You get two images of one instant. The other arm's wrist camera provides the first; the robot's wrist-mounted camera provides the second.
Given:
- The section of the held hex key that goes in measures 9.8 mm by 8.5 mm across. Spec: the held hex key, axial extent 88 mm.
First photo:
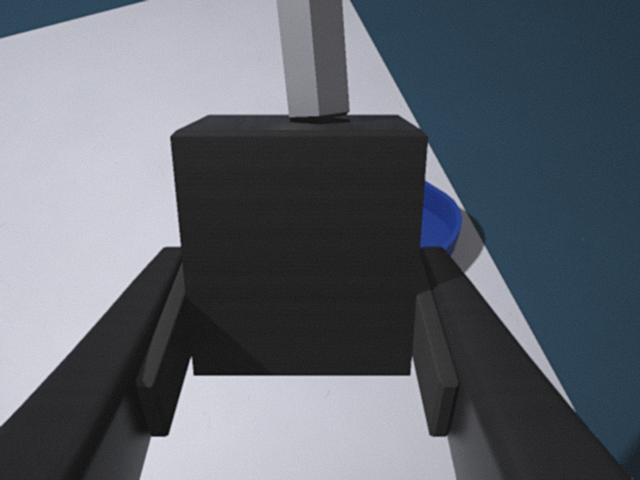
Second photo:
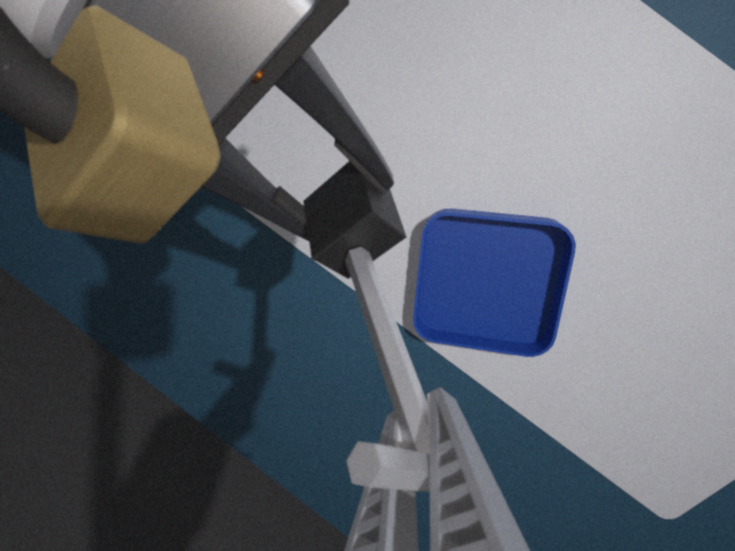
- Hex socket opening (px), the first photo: (319, 120)
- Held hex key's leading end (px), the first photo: (319, 116)
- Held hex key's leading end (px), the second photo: (356, 255)
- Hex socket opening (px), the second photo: (356, 254)
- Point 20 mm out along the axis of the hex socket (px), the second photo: (365, 294)
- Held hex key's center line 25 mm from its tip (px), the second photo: (374, 303)
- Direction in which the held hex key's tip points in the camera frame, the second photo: [-0.26, -0.71, 0.65]
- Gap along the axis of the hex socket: 0.5 mm
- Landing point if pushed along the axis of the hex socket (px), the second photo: (356, 254)
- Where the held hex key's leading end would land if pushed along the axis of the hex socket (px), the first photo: (319, 120)

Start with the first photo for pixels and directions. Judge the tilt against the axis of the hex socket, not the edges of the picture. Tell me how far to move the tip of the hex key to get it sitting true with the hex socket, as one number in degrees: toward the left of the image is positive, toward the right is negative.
5°

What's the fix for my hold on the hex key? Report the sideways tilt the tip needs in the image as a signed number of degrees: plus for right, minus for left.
-5°

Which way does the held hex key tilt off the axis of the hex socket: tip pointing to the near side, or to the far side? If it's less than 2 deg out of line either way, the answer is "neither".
neither

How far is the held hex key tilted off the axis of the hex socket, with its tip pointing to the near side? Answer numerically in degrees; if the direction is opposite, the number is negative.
0

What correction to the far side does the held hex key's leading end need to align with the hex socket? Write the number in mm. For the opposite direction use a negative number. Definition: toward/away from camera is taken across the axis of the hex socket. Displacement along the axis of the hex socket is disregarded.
-0.1

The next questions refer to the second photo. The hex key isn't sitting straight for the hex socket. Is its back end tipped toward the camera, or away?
Toward

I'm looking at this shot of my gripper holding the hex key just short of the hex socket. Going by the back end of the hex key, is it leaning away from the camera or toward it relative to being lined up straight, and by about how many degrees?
Toward the camera, 3°
